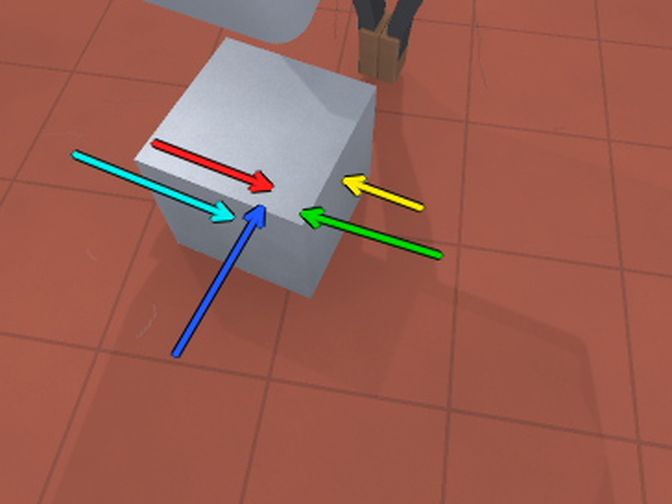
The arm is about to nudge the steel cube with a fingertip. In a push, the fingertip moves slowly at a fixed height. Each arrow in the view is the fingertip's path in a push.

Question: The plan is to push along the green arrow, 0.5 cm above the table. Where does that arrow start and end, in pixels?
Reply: From (439, 255) to (304, 213)

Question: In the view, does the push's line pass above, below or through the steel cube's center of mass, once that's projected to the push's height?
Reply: Through it

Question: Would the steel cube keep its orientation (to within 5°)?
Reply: Yes
